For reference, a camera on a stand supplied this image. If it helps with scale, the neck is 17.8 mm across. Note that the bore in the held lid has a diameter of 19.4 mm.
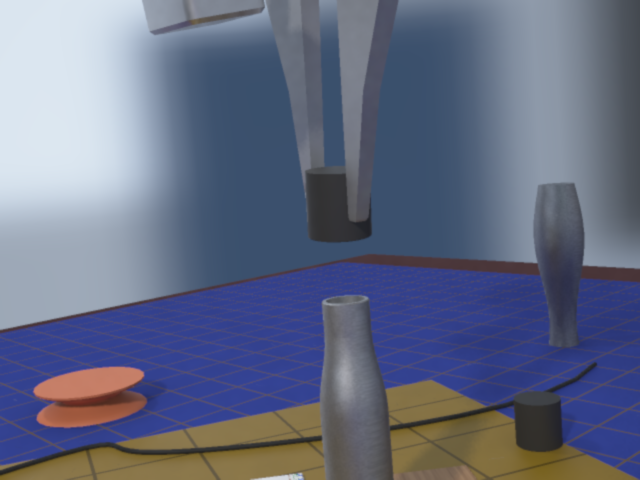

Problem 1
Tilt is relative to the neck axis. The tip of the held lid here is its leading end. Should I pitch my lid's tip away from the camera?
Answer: No.
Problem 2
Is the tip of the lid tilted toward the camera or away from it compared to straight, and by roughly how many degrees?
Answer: Away from the camera, 6°
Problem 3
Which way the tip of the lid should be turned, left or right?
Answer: It should be turned to the right.
